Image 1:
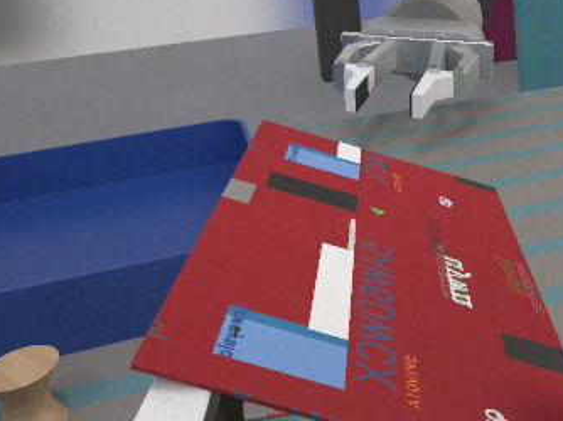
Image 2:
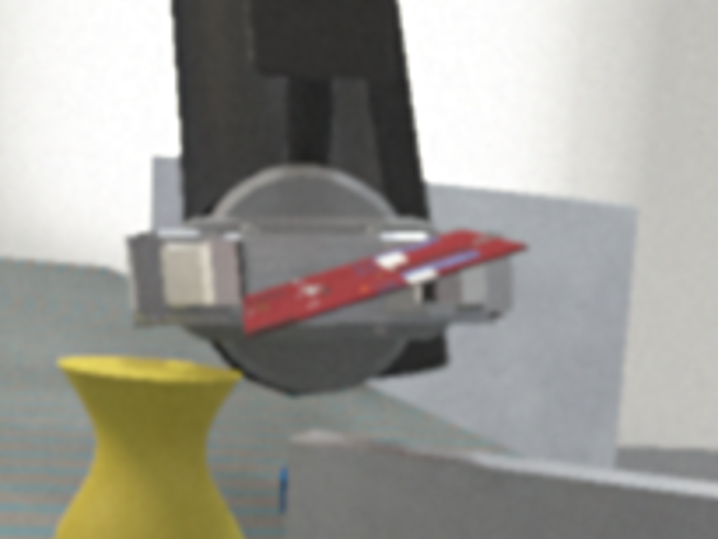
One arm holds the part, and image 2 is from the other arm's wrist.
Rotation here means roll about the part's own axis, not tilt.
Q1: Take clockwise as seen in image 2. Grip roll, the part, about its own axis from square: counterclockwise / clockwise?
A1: counterclockwise
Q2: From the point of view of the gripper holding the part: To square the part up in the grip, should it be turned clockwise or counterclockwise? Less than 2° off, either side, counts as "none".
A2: counterclockwise
